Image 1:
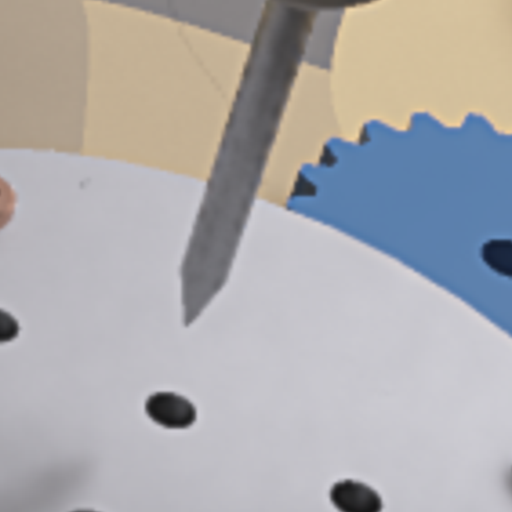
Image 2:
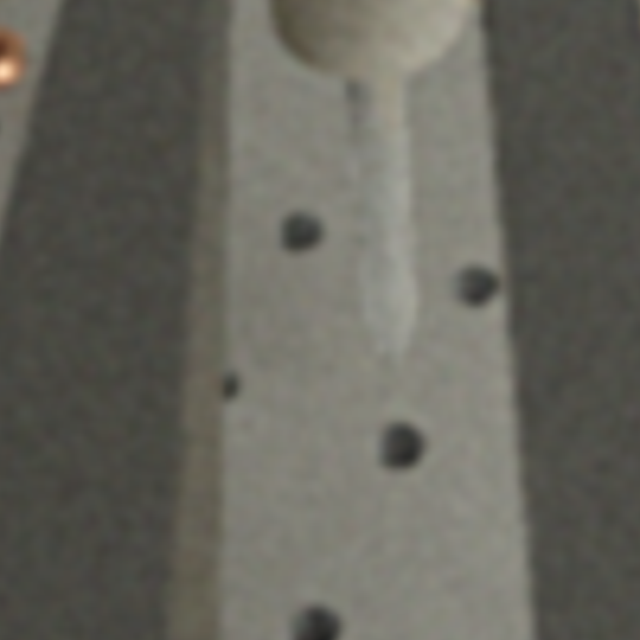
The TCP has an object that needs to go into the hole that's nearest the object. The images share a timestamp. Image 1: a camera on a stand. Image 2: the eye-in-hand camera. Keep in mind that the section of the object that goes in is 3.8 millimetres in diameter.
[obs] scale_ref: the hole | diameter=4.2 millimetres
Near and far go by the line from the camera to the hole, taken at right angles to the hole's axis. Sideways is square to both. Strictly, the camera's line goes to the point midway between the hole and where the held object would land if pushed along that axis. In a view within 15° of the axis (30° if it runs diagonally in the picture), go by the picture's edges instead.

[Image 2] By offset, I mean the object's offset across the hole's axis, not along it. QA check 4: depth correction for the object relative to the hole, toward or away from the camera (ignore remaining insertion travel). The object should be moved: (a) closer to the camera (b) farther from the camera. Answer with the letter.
a
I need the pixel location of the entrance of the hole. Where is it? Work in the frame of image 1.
(170, 410)
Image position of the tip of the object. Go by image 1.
(187, 323)
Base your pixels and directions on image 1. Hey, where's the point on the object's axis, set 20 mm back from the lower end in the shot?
(249, 135)
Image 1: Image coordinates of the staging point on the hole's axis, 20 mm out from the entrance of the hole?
(230, 231)
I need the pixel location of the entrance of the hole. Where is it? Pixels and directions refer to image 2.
(399, 446)
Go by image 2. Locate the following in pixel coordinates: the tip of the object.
(394, 360)
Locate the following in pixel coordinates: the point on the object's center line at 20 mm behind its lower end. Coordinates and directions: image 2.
(381, 185)
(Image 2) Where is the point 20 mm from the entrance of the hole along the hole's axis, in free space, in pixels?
(387, 283)
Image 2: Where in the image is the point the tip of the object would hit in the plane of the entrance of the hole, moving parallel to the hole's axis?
(400, 435)
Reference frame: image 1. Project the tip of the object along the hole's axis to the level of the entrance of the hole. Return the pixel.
(159, 407)
